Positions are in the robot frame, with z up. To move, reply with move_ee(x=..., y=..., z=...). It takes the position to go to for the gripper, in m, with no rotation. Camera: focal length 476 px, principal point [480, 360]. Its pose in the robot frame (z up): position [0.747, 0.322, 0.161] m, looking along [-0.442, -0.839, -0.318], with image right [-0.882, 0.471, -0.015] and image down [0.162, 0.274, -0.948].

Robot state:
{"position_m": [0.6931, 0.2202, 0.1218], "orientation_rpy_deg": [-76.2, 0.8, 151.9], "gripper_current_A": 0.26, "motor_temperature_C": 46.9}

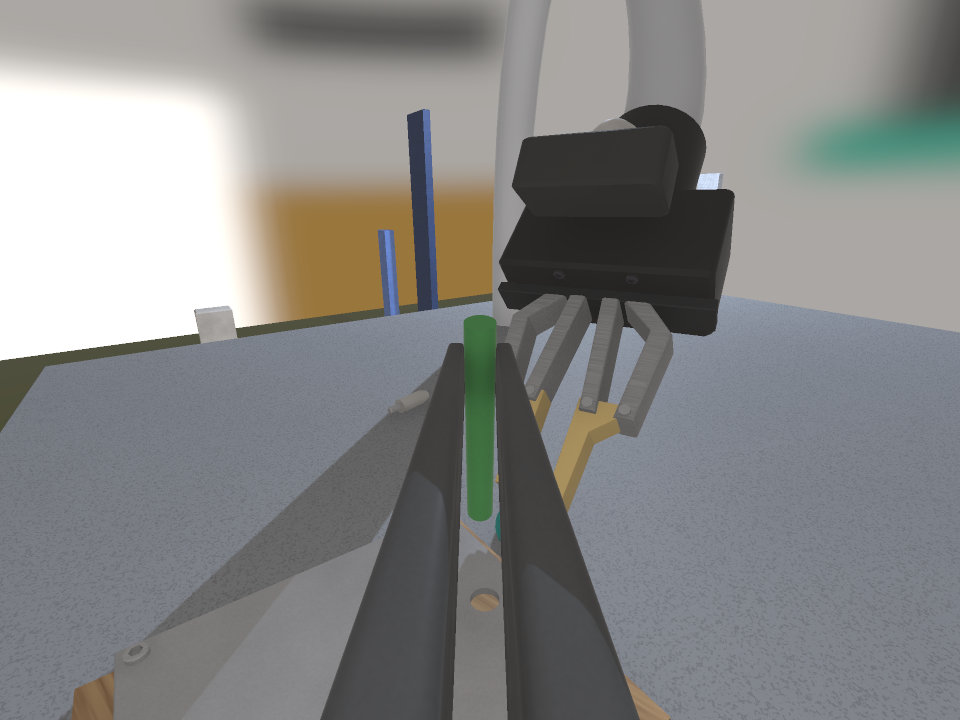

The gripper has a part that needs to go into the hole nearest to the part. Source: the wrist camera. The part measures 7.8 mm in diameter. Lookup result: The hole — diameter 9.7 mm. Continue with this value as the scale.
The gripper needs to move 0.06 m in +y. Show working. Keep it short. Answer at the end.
Now at [0.6931, 0.2202, 0.1218]
Move by [0.0000, 0.0600, 0.0000]
x: 0.6931 + 0.0000 = 0.6931
y: 0.2202 + 0.0600 = 0.2802
z: 0.1218 + 0.0000 = 0.1218
Answer: move_ee(x=0.6931, y=0.2802, z=0.1218)
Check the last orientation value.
[-76.2, 0.8, 151.9]
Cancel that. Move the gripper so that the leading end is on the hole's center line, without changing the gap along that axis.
move_ee(x=0.6920, y=0.2204, z=0.1218)
